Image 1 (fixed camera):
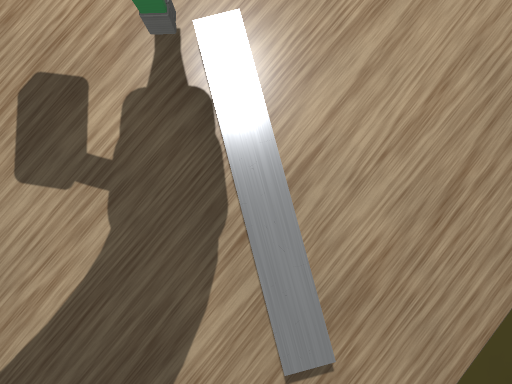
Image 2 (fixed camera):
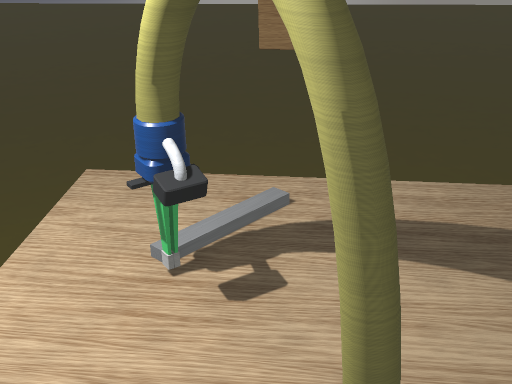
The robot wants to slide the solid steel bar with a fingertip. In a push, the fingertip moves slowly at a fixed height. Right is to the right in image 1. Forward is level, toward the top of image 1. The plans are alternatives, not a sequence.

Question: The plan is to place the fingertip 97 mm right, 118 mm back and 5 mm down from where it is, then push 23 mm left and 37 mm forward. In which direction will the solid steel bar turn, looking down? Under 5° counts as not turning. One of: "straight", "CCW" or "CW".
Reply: straight

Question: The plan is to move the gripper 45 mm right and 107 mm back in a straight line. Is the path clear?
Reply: No.

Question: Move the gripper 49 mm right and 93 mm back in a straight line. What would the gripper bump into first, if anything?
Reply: The solid steel bar

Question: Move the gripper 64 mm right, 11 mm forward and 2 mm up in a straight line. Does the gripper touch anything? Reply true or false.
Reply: true

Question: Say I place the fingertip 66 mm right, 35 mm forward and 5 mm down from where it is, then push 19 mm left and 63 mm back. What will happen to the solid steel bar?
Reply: It slides, and turns counterclockwise by about 5° (seen from above).

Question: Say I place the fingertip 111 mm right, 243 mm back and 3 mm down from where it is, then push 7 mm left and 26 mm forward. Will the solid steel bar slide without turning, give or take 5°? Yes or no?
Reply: Yes
